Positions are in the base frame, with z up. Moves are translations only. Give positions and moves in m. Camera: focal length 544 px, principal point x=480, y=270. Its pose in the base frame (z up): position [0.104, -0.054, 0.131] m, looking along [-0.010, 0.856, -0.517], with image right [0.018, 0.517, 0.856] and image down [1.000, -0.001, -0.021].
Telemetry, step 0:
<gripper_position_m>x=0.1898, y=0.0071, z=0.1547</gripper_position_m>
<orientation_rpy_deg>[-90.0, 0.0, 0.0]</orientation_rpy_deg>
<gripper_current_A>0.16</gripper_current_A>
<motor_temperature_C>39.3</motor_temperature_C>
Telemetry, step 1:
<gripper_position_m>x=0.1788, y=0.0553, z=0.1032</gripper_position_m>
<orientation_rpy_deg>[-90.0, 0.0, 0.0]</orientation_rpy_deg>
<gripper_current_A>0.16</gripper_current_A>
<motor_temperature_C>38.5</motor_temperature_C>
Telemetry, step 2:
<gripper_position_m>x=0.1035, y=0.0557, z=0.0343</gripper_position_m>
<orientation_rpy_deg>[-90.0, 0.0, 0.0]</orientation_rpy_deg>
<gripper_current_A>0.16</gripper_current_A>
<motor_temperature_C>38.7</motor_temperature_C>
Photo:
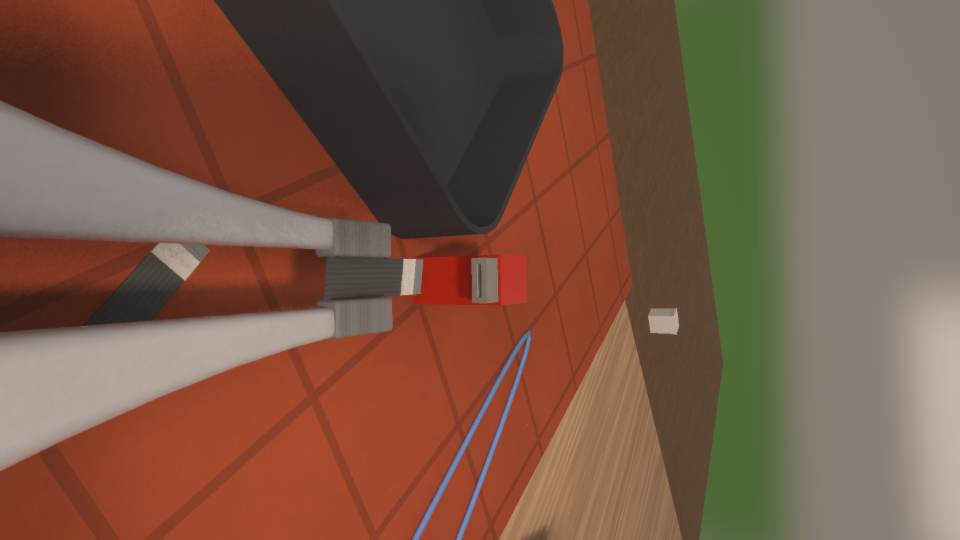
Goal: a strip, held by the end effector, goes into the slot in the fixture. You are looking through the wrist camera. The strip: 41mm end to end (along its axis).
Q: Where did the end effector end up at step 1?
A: x=0.1788, y=0.0553, z=0.1032
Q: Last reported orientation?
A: [-90.0, 0.0, 0.0]
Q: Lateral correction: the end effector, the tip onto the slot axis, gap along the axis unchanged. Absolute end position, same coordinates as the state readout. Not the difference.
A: x=0.1052, y=0.0557, z=0.0376
